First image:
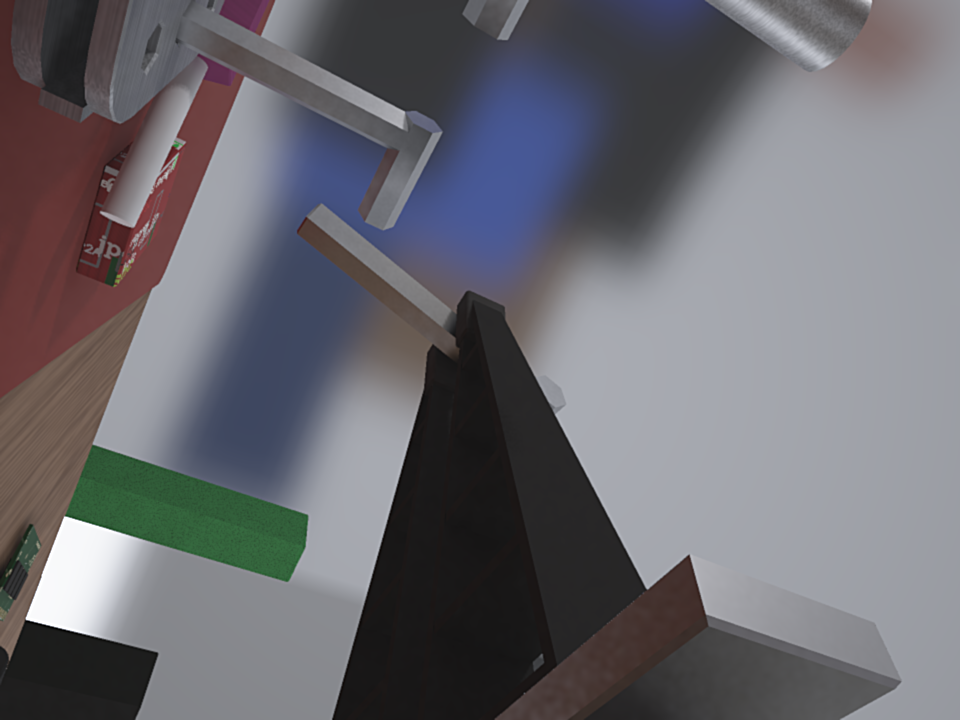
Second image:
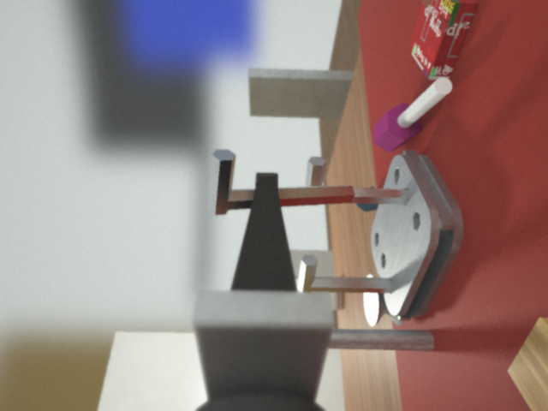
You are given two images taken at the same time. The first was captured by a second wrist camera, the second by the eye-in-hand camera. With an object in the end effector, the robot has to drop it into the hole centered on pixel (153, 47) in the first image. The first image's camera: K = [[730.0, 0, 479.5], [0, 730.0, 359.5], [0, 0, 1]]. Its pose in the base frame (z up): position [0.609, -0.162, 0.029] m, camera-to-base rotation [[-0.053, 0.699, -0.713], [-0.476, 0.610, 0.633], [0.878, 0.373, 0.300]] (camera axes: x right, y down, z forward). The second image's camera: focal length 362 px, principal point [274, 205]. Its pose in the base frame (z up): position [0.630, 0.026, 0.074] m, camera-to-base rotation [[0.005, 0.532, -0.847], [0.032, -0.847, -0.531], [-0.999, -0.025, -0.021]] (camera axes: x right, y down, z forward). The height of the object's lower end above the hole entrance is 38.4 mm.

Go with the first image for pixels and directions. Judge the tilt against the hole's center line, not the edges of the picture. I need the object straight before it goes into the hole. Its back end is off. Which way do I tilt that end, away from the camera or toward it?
Away from the camera.
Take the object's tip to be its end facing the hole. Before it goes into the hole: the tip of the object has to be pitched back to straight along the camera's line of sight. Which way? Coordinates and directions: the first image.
Toward the lens
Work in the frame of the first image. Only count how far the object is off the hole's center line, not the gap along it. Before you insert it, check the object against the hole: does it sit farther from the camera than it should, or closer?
Farther
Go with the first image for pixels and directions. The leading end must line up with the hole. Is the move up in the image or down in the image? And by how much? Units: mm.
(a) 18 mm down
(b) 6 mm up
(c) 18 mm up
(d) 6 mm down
c
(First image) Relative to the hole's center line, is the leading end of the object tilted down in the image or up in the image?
Up
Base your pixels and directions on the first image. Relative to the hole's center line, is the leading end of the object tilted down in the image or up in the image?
Up
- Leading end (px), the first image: [309, 218]
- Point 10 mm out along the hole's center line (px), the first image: [205, 73]
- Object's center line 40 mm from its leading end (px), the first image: [451, 334]
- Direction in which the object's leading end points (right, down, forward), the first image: [-0.77, -0.63, -0.13]
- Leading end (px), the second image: [350, 193]
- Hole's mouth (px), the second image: [415, 220]
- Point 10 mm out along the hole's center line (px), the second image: [397, 220]
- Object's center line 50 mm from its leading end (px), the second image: [253, 198]
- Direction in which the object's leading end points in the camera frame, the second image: [0.94, -0.05, 0.33]
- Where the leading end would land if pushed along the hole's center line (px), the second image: [427, 195]
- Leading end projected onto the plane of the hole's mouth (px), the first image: [128, 135]
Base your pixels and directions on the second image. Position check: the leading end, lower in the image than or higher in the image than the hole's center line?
Higher
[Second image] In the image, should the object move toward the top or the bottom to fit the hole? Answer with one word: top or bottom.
bottom
